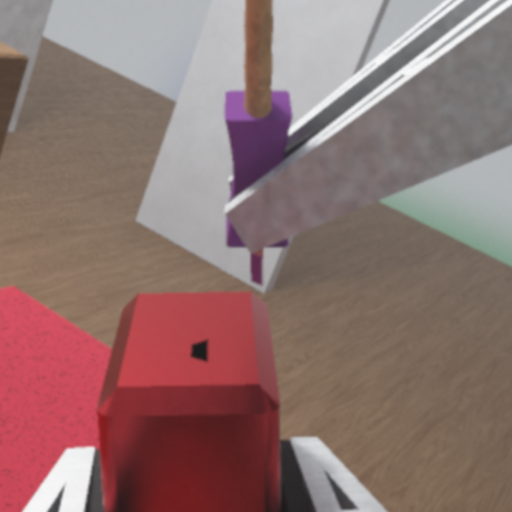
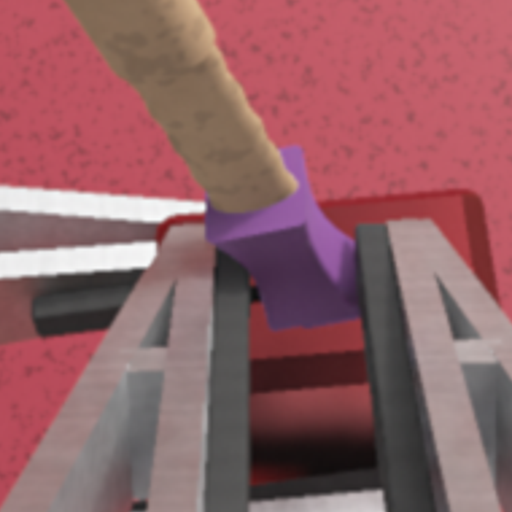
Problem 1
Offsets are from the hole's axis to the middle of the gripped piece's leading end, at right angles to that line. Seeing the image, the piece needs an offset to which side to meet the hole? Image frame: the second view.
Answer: The left
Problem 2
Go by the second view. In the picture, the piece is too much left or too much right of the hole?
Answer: Too much right
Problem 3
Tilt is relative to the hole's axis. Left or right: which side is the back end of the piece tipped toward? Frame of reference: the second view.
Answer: Left
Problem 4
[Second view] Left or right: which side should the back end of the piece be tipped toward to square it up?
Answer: Right
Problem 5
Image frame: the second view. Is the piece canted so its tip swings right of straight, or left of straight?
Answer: Right
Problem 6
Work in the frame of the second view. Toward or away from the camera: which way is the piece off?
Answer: Toward the camera
